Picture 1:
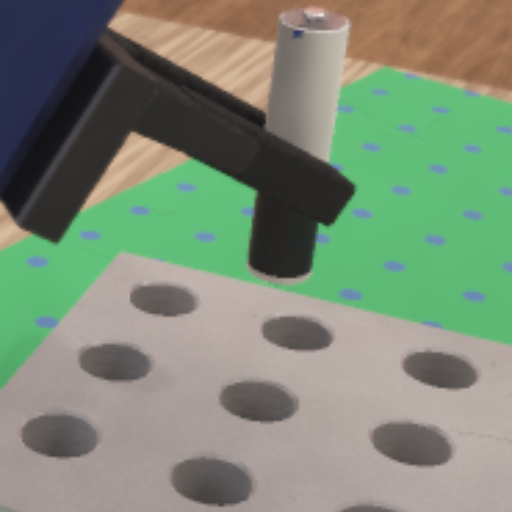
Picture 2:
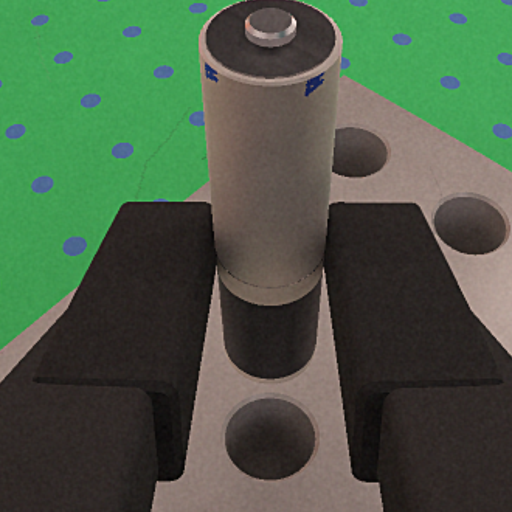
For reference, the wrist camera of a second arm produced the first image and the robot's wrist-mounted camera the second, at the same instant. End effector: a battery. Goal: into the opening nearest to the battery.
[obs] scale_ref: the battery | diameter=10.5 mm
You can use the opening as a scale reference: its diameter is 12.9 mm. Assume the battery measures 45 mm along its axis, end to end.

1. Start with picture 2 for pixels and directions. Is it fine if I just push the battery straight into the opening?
Yes. It's lined up and straight, so guide it straight in.
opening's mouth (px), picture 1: (257, 399)
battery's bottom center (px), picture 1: (278, 271)
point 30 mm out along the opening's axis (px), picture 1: (278, 245)
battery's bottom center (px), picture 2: (270, 345)
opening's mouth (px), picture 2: (270, 436)
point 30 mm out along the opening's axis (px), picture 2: (269, 327)
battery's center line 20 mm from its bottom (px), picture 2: (270, 238)
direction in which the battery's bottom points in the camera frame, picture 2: [-0.01, 0.63, 0.77]
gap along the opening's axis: 25.3 mm
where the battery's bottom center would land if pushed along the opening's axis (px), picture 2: (270, 433)
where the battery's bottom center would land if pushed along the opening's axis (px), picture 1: (260, 398)
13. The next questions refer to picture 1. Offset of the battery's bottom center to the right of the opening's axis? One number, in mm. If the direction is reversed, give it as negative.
0.4
